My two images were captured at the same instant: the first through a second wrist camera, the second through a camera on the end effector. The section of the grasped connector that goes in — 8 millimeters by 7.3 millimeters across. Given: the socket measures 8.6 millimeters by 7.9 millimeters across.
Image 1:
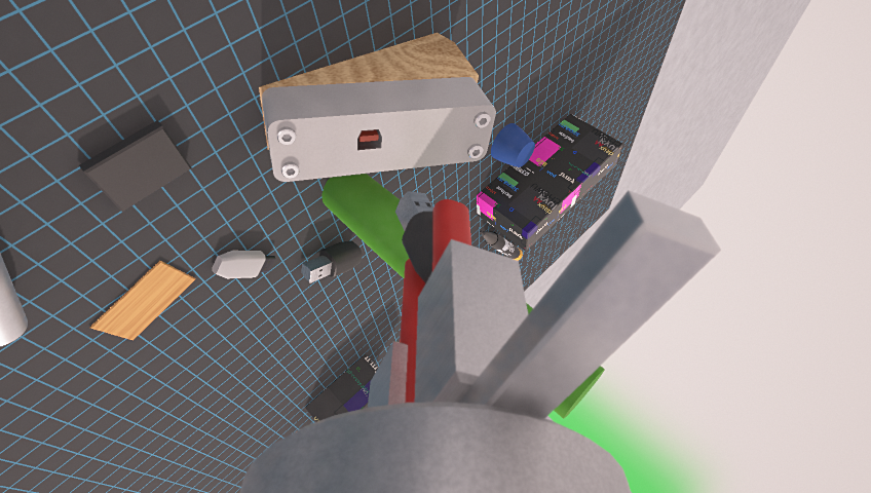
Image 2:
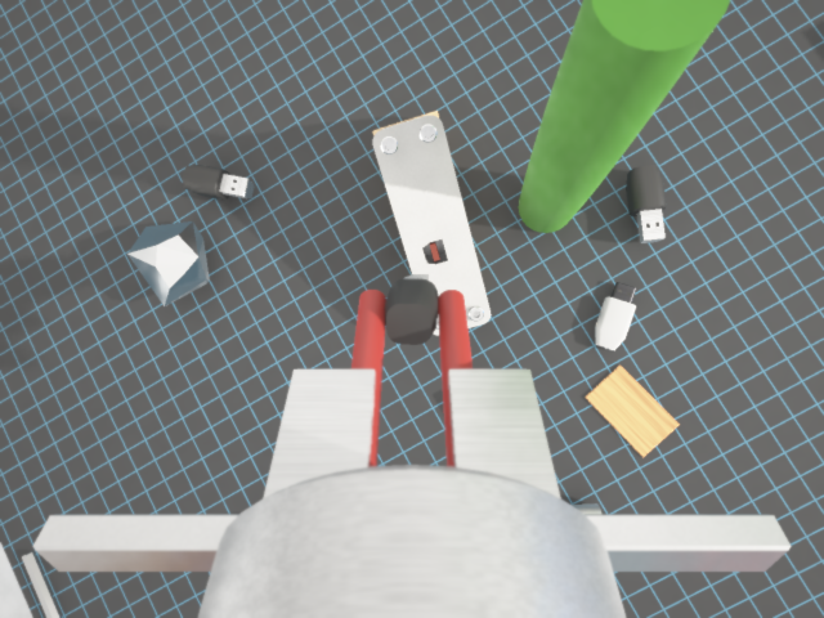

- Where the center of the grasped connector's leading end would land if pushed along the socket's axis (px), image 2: [415, 251]

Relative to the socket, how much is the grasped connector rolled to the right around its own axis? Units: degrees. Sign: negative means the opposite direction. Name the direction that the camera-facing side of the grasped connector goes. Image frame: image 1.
16.4

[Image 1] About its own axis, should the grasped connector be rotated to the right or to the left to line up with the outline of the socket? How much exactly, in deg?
Left, 16.4 deg
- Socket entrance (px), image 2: [434, 252]
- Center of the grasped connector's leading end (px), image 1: [411, 202]
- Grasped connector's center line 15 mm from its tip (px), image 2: [413, 304]
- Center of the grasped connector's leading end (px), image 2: [416, 286]

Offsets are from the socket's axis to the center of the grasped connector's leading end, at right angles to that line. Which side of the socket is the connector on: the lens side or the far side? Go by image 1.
the lens side

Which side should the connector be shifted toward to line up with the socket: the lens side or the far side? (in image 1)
the far side
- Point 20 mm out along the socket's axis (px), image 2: [437, 268]
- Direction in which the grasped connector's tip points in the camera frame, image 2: [0.07, -0.35, 0.93]
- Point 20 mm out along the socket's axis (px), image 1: [384, 176]
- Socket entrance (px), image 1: [369, 139]

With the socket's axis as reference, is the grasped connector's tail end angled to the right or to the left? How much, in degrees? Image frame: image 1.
Right, 2.8 deg
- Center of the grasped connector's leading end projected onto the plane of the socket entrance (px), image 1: [377, 122]
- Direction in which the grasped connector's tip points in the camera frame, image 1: [-0.35, -0.67, 0.66]

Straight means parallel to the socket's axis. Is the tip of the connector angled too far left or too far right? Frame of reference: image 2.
Too far right

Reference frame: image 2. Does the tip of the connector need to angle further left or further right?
Further left
